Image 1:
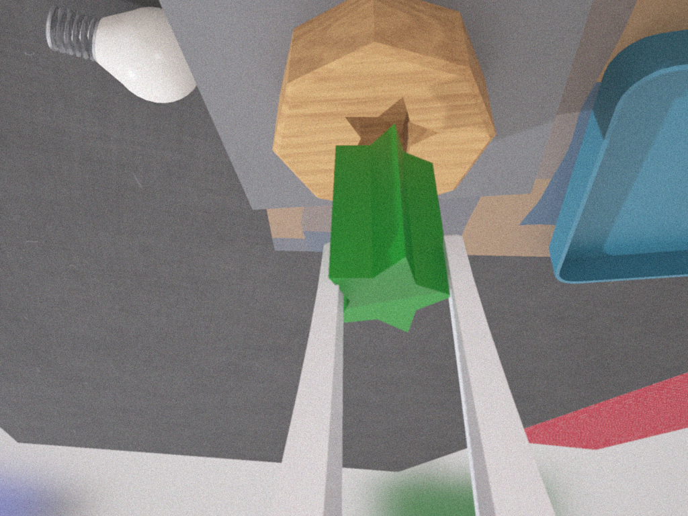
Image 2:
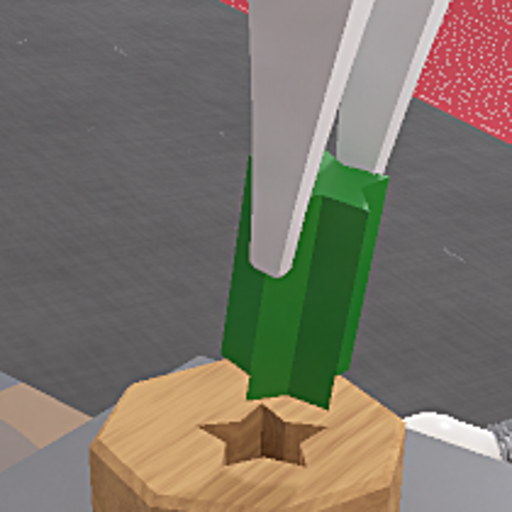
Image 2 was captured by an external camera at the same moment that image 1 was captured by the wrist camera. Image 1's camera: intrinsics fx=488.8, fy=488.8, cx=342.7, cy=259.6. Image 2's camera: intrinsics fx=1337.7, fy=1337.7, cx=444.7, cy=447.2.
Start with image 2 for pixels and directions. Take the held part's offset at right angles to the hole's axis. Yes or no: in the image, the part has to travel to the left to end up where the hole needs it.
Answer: Yes
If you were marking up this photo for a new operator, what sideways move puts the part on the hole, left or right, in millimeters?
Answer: Left, 4.7 mm
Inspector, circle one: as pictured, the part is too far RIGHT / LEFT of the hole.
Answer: Right
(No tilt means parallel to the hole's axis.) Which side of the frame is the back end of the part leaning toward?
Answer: Right
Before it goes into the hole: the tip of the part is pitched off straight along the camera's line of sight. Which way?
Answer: Away from the lens
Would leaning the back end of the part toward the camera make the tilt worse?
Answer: Yes
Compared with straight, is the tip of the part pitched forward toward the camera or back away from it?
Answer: The tip is pitched back away from the camera.
